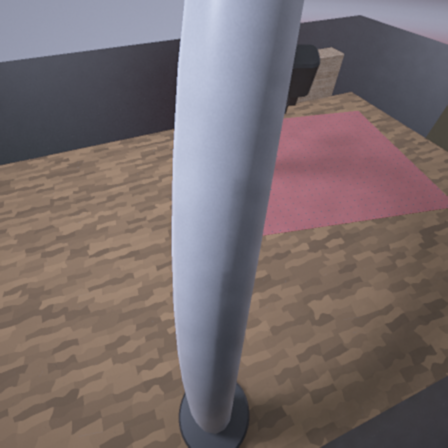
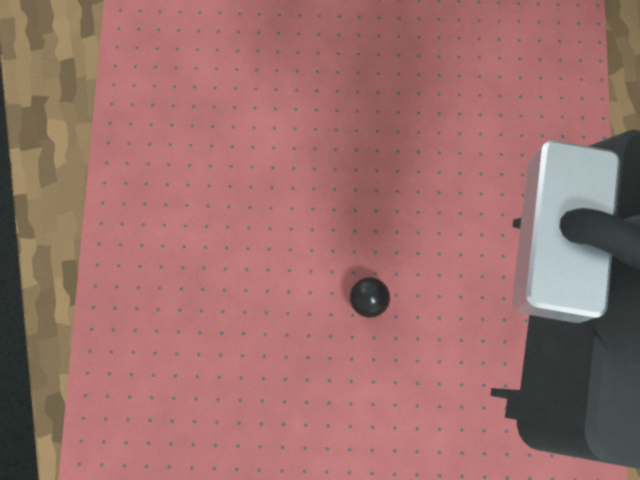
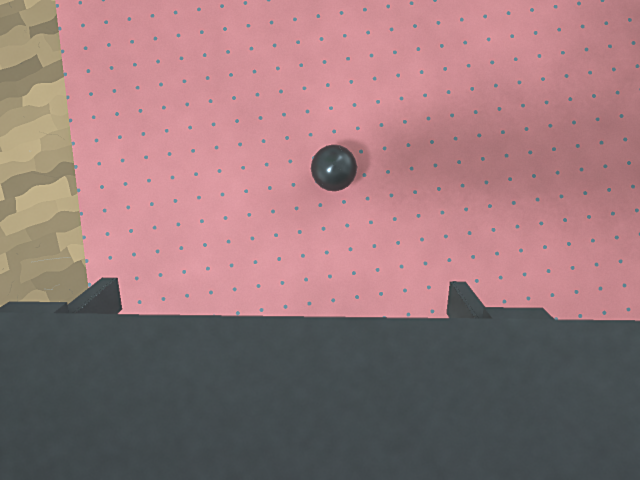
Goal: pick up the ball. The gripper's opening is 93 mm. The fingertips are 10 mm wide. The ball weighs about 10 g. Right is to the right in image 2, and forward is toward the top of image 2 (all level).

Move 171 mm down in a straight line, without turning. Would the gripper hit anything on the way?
No
